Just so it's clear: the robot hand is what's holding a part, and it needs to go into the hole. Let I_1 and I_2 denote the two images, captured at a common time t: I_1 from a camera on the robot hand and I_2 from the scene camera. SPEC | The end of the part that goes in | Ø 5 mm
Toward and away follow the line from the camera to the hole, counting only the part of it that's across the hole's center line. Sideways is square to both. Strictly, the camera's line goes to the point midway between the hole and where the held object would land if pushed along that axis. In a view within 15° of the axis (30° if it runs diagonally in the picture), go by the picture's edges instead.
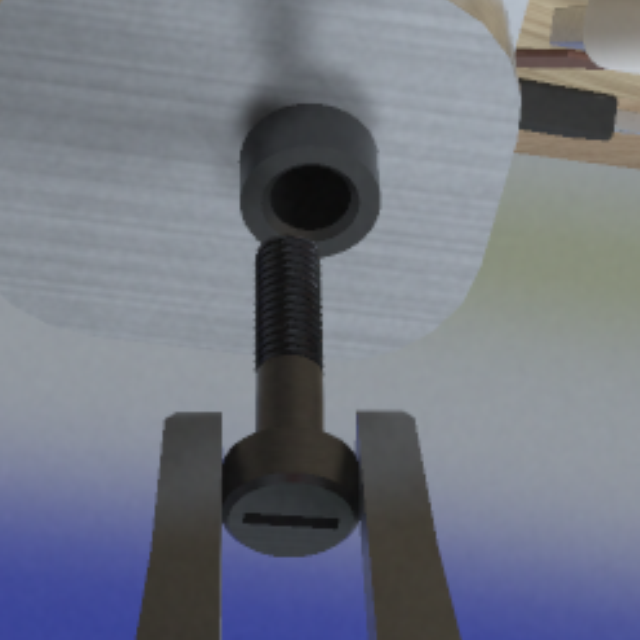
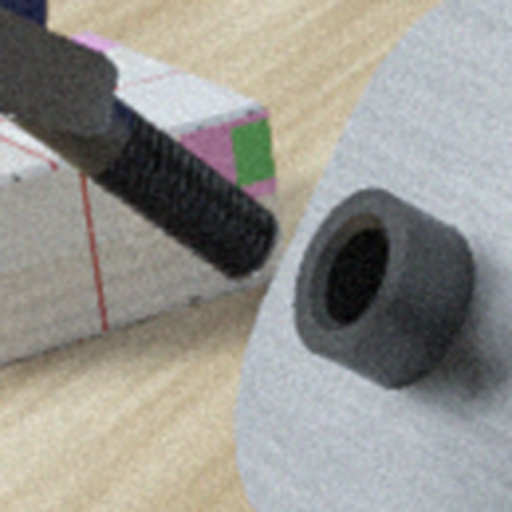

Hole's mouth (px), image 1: [310, 203]
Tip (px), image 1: [287, 254]
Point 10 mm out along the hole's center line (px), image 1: [313, 285]
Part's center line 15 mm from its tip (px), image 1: [289, 411]
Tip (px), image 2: [252, 247]
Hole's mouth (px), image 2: [349, 272]
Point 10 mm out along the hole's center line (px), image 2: [223, 207]
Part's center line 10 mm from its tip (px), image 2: [128, 156]
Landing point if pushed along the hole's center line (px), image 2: [357, 300]
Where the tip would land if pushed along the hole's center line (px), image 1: [286, 187]

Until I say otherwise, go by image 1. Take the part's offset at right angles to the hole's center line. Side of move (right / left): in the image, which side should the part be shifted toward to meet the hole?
Right

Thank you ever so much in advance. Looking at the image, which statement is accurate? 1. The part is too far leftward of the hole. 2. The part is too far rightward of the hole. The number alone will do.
1

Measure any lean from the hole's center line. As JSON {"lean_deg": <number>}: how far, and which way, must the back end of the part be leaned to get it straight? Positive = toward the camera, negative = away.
{"lean_deg": 8}

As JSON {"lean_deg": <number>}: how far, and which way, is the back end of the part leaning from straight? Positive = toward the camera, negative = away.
{"lean_deg": -8}

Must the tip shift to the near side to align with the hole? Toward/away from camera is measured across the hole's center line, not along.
No

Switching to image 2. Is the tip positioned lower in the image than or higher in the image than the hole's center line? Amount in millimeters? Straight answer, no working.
1.3 mm lower

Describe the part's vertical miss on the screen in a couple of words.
Too far down
